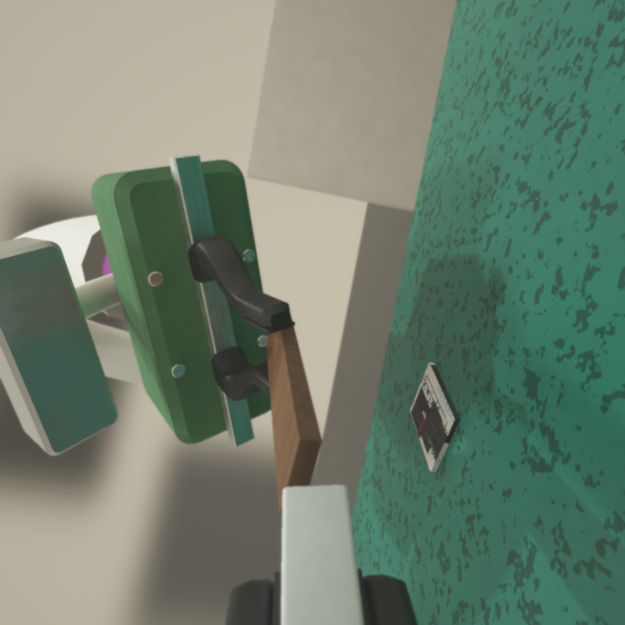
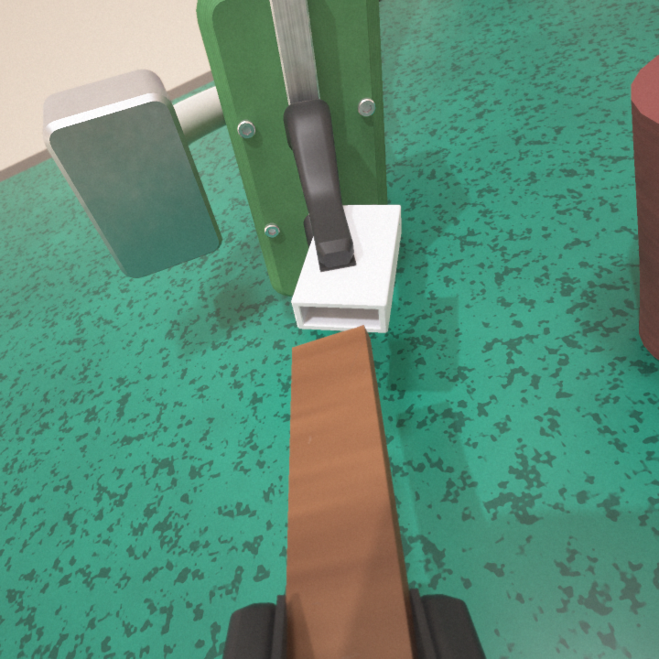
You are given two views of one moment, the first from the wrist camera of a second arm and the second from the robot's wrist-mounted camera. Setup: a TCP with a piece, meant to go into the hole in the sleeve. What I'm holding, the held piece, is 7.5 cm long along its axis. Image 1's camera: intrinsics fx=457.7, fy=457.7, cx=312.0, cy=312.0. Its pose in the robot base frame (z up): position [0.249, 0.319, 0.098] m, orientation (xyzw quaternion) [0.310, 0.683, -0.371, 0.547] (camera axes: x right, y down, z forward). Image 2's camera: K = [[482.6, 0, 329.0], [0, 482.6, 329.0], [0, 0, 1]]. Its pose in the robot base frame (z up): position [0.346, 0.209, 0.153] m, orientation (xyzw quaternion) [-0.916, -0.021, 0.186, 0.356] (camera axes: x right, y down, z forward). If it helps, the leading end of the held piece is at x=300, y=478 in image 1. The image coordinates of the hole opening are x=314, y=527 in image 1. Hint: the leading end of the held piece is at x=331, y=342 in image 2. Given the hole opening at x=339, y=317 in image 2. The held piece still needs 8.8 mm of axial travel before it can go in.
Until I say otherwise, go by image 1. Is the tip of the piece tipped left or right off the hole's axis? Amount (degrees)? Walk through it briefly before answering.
Tip at x=300, y=478
50 mm back along its center line: x=281, y=355
If it were straight, that would be at x=296, y=316
The difference has a component of 16.5 px left
At about 3.78 px/mm, that's 16.5 / 3.78 = 4.4 mm
Its rear end leans asin(4.4 / 50) = 5° that way, so its tip points right
Answer: right, 5°
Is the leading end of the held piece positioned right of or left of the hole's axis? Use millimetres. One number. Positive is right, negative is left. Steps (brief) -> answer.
Tip at x=300, y=478, hole at x=314, y=527
Gap along the axis ≈ 8.8 mm
Pushed straight in, it lands at x=301, y=527
Its miss has a component of 12.8 px left
Scale that way ≈ 6.61 px/mm
Offset = 12.8 / 6.61 = 1.9 mm
Answer: -1.9
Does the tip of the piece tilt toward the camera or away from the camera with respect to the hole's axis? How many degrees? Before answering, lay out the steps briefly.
Tip at x=300, y=478
50 mm back along its center line: x=281, y=355
If it were straight, that would be at x=296, y=316
The difference has a component of 35.3 px away from the camera
At about 3.09 px/mm, that's 35.3 / 3.09 = 11.4 mm
Its rear end leans asin(11.4 / 50) = 13° that way, so its tip points toward the camera
Answer: toward, 13°
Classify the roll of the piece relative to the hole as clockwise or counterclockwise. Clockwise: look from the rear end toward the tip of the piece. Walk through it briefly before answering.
Across its tip, its midline runs from x=289, y=477 to x=311, y=479
Matched to the hole, that would run from x=288, y=479 to x=311, y=477
So it's rolled about 15° counterclockwise
Answer: counterclockwise
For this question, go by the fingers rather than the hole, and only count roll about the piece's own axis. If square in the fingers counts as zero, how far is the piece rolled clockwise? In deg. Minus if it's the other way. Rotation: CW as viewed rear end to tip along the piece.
-21
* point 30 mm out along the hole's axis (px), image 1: x=307, y=391
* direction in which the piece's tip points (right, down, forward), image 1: [0.13, 0.32, -0.94]
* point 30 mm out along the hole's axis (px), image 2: x=310, y=441
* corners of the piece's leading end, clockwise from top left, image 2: x=292, y=346, x=363, y=324, x=370, y=337, x=300, y=359
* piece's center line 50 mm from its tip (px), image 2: x=348, y=622
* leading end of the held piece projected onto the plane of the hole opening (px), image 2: x=338, y=311
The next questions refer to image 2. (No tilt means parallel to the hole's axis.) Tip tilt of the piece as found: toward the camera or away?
As found, the tip is tilted 8° away from the camera.
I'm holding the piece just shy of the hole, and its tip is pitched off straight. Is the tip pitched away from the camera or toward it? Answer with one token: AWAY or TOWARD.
AWAY
